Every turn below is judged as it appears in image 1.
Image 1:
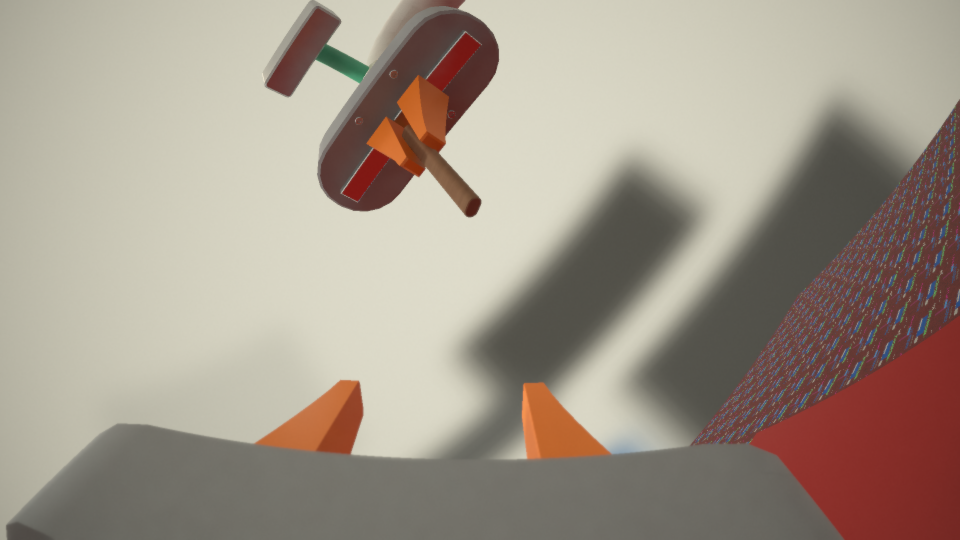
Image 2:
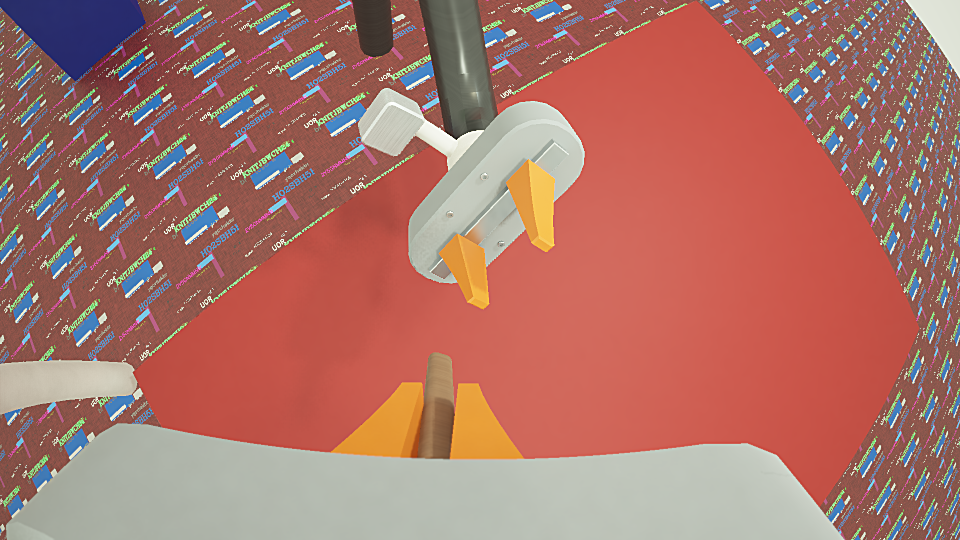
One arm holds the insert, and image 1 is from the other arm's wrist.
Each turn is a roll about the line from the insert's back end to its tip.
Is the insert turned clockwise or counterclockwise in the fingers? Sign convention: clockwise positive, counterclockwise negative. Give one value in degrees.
-18
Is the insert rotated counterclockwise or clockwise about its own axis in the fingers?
Counterclockwise
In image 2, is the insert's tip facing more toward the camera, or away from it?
Away
